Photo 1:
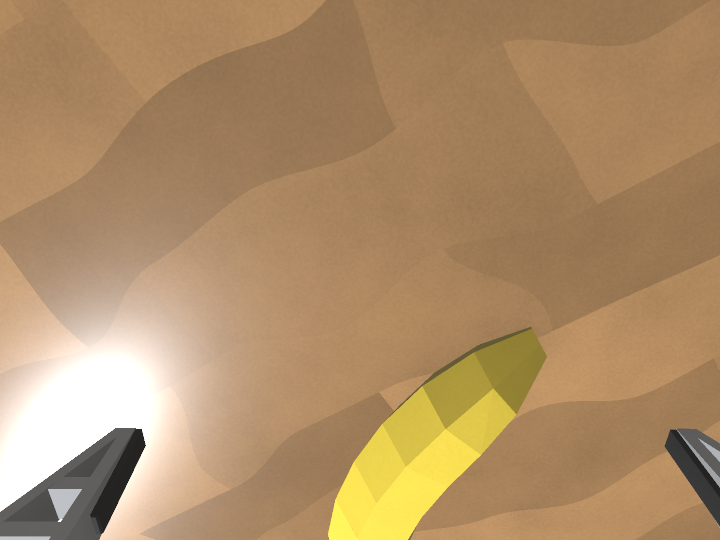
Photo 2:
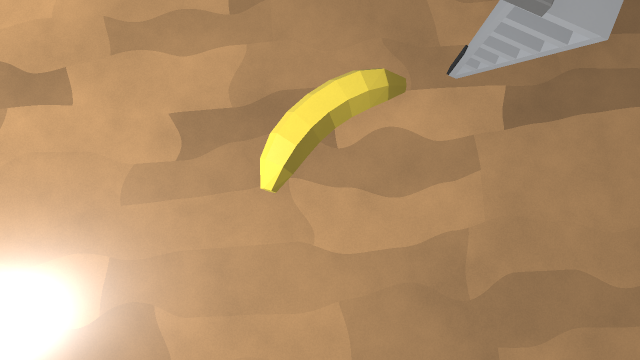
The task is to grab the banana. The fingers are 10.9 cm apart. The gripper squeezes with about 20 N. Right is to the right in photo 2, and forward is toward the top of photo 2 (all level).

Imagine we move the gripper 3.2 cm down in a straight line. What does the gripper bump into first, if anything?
Nothing
